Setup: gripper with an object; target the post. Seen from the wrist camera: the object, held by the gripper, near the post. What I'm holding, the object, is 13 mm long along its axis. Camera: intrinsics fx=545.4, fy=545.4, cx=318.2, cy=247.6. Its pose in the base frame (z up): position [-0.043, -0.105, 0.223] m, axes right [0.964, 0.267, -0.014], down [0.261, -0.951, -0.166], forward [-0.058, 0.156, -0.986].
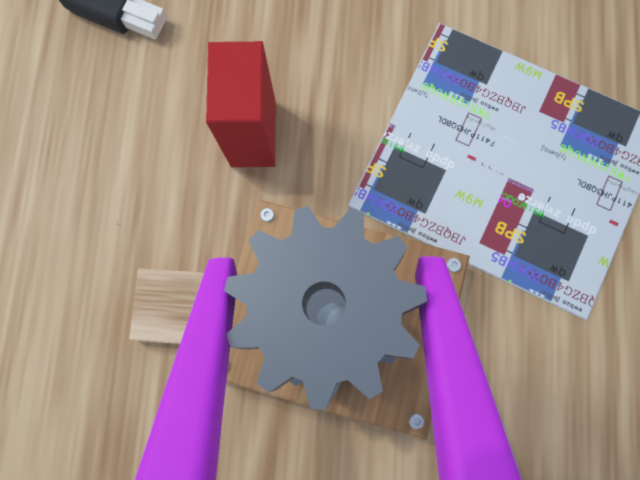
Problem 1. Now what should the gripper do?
Swing the object's rear end 3° to the right and 3° toward the bottom of the picture, pivoting on its leading end. Shift the object 2 mm to the right and 3 mm toward the bottom of the picture. Then slide it straight on.
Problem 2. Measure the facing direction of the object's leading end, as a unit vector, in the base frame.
[0.06, -0.03, -1.00]
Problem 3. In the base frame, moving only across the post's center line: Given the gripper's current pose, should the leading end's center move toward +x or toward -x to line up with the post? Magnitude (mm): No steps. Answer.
+x, 3 mm
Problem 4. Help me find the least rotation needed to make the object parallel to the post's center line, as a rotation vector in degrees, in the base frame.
[2, 3, 0]
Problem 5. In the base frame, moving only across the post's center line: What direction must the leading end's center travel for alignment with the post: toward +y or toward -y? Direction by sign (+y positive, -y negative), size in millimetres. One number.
-2
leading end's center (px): [326, 308]
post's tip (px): [335, 321]
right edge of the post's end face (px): [354, 321]
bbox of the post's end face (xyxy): [316, 302, 353, 340]
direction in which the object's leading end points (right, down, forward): [0.06, 0.21, 0.98]
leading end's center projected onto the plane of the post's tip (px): [326, 309]
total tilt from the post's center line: 4°
